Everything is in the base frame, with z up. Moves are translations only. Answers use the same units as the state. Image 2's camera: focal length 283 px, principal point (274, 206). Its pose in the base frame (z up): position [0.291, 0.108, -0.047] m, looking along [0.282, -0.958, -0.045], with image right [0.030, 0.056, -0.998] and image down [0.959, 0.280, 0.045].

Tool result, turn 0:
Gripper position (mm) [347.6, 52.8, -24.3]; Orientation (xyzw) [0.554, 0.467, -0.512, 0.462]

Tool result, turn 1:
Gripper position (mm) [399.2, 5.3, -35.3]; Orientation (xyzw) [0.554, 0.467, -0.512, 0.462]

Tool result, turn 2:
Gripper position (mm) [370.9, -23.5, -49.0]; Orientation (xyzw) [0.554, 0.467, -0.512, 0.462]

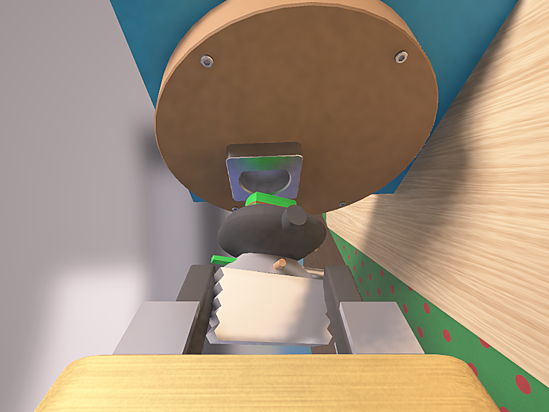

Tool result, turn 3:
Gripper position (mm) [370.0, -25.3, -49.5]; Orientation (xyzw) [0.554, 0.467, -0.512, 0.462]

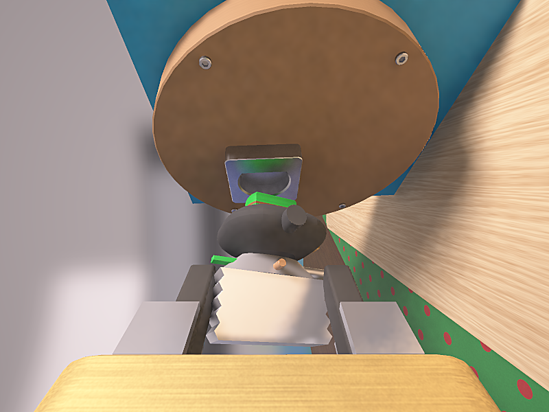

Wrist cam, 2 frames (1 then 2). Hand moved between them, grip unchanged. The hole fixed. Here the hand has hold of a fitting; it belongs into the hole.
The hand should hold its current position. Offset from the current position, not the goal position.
[0.0, 0.0, 0.0]
